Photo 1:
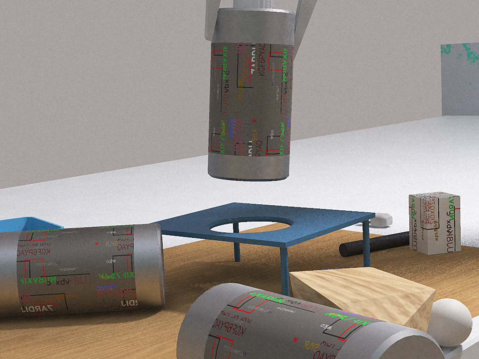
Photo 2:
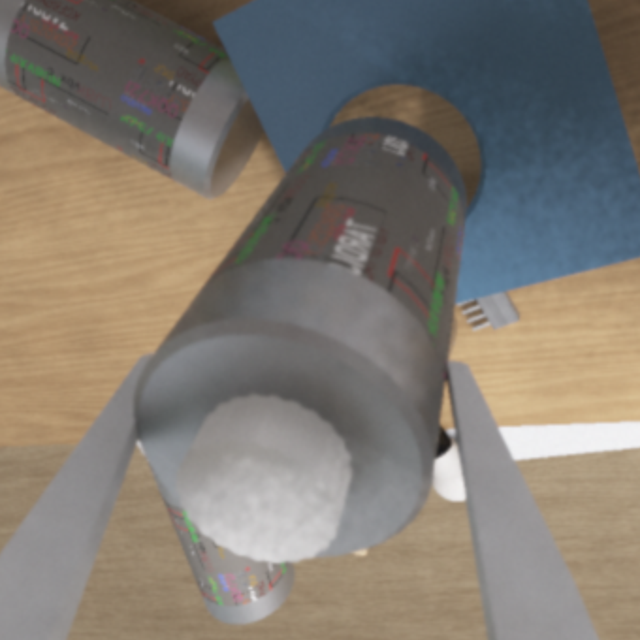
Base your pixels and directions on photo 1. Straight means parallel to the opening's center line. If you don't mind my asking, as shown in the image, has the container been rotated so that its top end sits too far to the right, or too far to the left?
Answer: Its top end sits 4° too far to the right.
